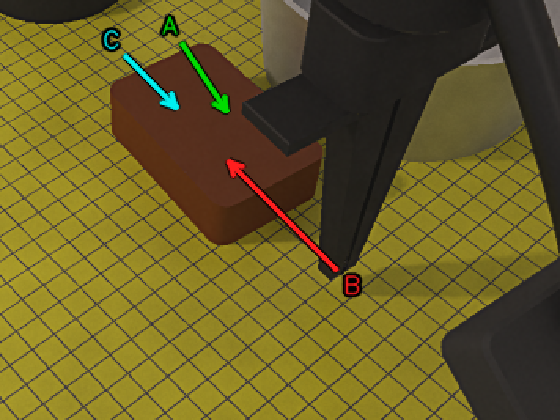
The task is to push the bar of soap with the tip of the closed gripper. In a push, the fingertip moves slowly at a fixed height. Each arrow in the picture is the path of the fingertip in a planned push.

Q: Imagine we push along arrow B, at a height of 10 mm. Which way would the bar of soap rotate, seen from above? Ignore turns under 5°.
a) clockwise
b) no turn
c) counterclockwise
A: b
